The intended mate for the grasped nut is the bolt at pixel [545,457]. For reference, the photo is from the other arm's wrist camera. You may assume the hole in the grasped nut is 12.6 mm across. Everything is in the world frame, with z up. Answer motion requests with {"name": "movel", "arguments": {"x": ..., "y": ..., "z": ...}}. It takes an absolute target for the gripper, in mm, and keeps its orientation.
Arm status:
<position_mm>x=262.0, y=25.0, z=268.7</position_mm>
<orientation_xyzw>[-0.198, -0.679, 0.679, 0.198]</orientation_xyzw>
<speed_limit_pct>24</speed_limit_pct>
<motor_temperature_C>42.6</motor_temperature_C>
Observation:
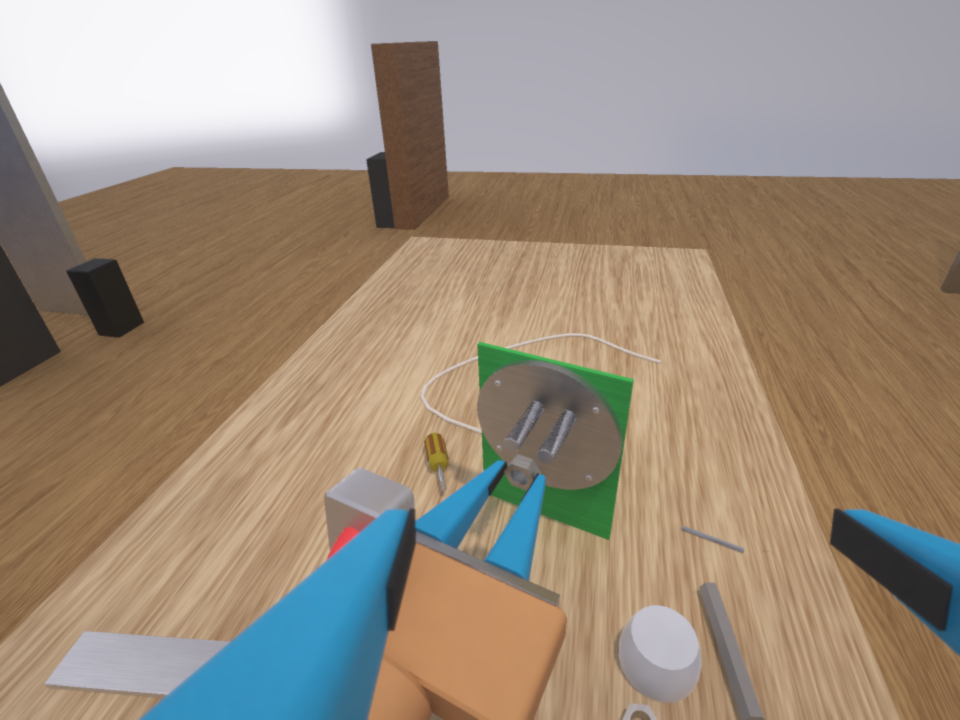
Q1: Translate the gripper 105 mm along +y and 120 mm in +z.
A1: {"name": "movel", "arguments": {"x": 262.0, "y": 130.0, "z": 388.7}}
